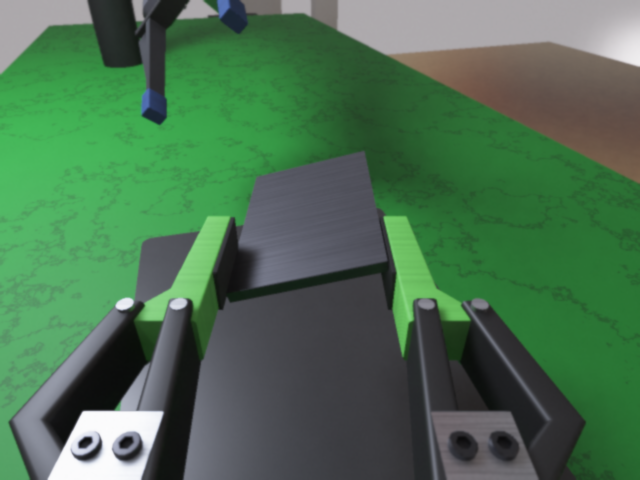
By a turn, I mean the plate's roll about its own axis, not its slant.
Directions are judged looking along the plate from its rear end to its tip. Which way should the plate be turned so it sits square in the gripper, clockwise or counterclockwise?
clockwise

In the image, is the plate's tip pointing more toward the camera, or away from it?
away

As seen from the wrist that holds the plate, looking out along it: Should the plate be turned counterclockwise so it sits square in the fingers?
no
